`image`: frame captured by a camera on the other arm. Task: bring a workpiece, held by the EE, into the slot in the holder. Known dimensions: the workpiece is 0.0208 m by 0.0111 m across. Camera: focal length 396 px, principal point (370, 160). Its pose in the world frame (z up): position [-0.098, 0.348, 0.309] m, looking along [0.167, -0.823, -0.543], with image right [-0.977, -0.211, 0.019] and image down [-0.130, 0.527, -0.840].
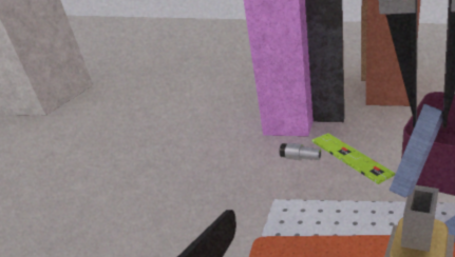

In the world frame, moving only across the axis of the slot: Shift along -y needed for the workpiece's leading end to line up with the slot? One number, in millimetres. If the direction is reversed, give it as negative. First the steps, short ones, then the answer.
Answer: Move right ≈ 13.8 mm, along [-1.00, -0.07, 0.00]
Move farther from the camera ≈ 6.3 mm, along [0.07, -1.00, 0.00]
y: 13.8 × -0.07 + 6.3 × -1.0 = -7.3 mm
Final answer: +7.3
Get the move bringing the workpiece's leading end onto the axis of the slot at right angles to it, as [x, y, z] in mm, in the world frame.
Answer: [-13.3, -7.2, 0.0]
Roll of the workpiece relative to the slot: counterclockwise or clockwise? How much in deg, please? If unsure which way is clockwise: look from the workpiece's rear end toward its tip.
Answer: clockwise, 9°
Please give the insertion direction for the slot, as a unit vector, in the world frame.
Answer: [0.00, 0.00, -1.00]
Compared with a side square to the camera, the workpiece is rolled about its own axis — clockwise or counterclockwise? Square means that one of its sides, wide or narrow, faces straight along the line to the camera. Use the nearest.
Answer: clockwise
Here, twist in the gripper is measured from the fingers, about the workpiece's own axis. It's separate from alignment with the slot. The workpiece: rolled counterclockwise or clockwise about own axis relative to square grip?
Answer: clockwise
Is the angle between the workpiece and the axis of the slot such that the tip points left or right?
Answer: left
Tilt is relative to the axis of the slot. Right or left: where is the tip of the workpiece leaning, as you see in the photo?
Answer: left
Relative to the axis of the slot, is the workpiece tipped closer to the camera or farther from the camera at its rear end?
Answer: farther
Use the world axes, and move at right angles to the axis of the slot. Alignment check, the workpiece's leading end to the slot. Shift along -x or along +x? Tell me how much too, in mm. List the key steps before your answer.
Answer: Move right ≈ 13.8 mm, along [-1.00, -0.07, 0.00]
Move farther from the camera ≈ 6.3 mm, along [0.07, -1.00, 0.00]
x: 13.8 × -1.0 + 6.3 × 0.07 = -13.4 mm
Final answer: -x, 13.4 mm
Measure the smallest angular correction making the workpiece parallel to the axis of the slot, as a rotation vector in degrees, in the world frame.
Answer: [-28, 16, 0]
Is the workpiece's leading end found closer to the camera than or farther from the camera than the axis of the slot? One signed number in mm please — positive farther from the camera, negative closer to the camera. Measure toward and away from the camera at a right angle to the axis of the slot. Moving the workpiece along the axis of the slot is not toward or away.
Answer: -6.3
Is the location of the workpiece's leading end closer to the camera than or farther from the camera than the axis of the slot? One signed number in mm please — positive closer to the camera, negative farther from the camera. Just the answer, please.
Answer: +6.3
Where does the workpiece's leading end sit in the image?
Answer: (400, 192)
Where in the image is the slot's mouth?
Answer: (422, 199)
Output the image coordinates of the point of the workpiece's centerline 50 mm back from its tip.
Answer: (431, 117)
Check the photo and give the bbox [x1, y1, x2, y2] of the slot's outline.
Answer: [410, 188, 433, 211]
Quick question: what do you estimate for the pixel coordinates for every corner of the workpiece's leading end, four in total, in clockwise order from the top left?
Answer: (389, 190), (396, 187), (410, 194), (405, 197)
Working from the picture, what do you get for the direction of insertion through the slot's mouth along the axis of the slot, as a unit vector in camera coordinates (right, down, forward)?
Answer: [-0.02, 0.84, 0.54]
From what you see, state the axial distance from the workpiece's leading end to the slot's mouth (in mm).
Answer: 8.6 mm
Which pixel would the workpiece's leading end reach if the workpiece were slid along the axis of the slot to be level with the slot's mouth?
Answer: (399, 203)
